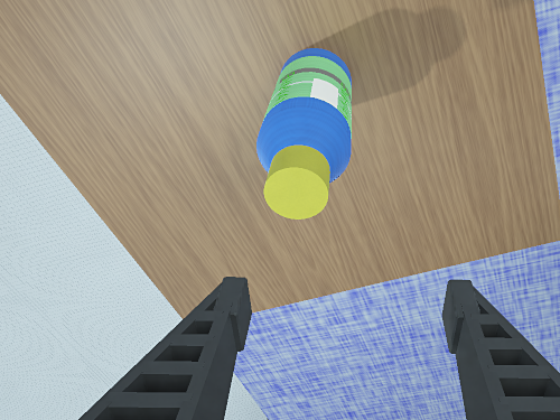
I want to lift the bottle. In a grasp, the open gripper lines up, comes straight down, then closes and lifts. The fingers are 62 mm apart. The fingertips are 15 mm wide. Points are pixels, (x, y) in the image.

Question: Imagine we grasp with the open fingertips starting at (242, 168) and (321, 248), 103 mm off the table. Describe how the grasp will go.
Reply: A finger catches its edge, and pushes it aside.
